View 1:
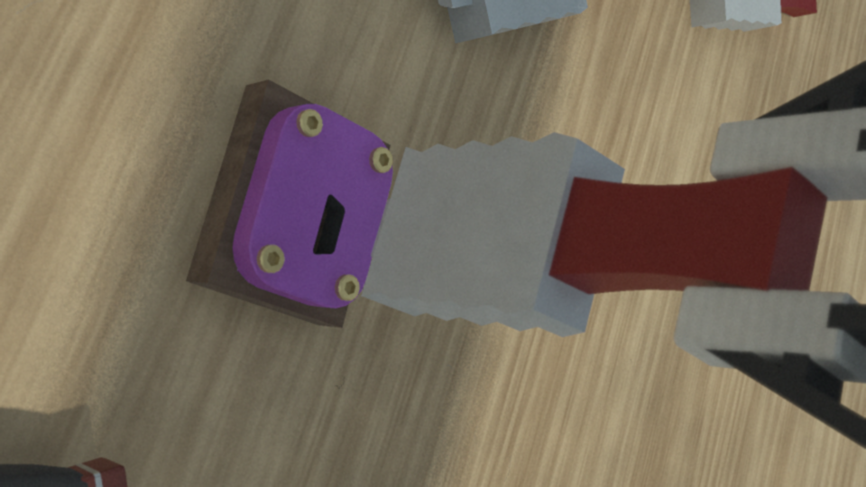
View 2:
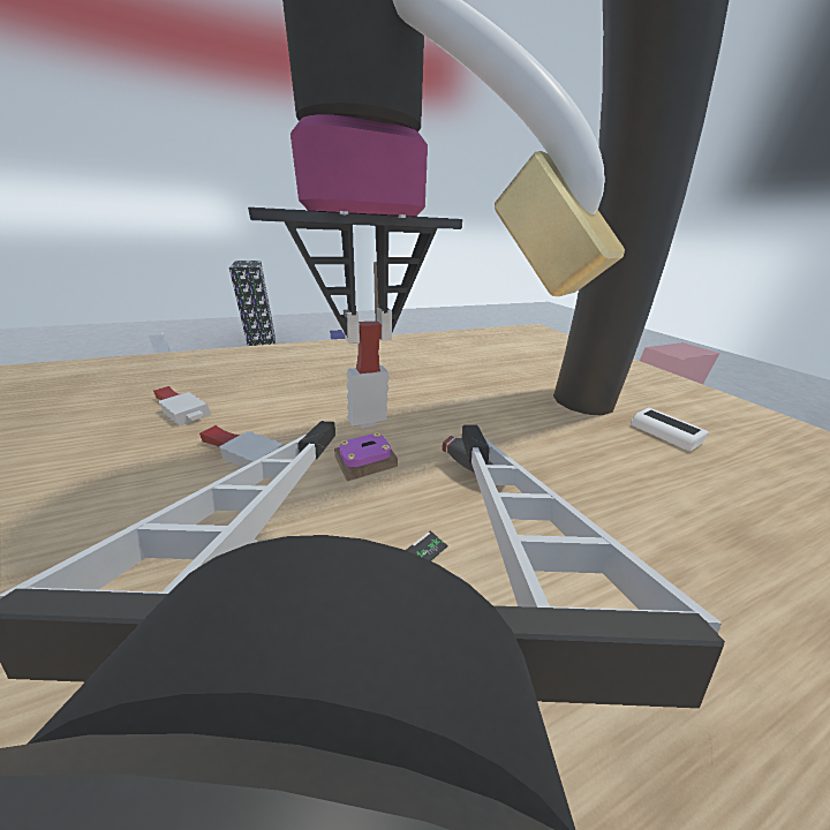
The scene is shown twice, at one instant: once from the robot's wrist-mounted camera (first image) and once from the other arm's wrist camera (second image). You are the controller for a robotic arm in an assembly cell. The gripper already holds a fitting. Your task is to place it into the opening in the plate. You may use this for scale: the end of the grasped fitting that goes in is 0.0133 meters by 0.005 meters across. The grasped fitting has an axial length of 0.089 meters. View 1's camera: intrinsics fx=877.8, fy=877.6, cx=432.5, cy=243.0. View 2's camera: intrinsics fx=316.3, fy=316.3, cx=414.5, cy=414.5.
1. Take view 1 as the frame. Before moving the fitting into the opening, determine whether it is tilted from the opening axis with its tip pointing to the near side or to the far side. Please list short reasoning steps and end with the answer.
If it were straight, the fitting would be seen about 40° from end-on
It's seen about 37° from end-on
Its back end leans 40 - 37 = 3° to the near side, so its tip points to the far side
Answer: far side
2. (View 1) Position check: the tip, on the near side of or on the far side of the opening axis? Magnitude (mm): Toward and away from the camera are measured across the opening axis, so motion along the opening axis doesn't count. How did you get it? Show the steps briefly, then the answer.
View 1: tip at (387, 231), opening at (330, 227)
View 2: tip at (367, 425), opening at (368, 443)
Let g be the gap along the axis, d the offset away from view 1's camera, and s the offset downward in view 1
s ≈ 1.2 mm
In view 1 it looks 11.8 mm out along the axis: 0.59 g + 0.81 d = 11.8
In view 2 it looks 15.5 mm out along the axis: 0.81 g + 0.45 d + 0.36 s = 15.5
Solving: g = 17.7 mm, d = 1.7 mm
Answer: far side, 1.7 mm
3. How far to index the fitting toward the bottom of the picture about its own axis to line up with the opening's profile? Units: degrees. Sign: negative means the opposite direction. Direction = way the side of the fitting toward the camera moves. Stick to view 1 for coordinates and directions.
1
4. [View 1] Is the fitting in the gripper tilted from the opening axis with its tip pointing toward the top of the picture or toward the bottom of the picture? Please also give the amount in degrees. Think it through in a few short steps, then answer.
Tip at (387, 231)
50 mm back along its center line: (569, 235)
If it were straight, that would be at (581, 228)
The difference has a component of 6.9 px toward the bottom of the picture
At about 6.06 px/mm, that's 6.9 / 6.06 = 1.1 mm
Its back end leans asin(1.1 / 50) = 1° that way, so its tip points toward the top of the picture
Answer: up, 1°
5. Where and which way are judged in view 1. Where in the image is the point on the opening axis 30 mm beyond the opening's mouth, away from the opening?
(421, 225)
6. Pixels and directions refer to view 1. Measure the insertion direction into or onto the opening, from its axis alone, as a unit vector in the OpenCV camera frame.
[-0.68, 0.00, 0.73]
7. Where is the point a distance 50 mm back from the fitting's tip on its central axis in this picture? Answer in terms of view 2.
(368, 373)
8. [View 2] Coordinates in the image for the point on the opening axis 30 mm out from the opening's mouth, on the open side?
(366, 414)
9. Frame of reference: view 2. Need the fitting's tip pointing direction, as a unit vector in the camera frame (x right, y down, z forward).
[-0.09, 0.85, 0.52]
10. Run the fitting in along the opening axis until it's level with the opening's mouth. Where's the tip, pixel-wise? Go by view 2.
(367, 442)
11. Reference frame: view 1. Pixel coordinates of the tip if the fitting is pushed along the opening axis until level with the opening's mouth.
(337, 232)
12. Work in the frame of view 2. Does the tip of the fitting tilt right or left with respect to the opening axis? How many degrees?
left, 3°
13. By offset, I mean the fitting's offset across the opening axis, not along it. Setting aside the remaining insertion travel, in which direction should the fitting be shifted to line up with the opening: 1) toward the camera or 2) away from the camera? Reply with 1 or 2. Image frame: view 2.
1
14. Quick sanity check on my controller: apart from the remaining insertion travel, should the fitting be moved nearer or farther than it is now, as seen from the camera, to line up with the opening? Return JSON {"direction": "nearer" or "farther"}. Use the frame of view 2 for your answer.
{"direction": "nearer"}
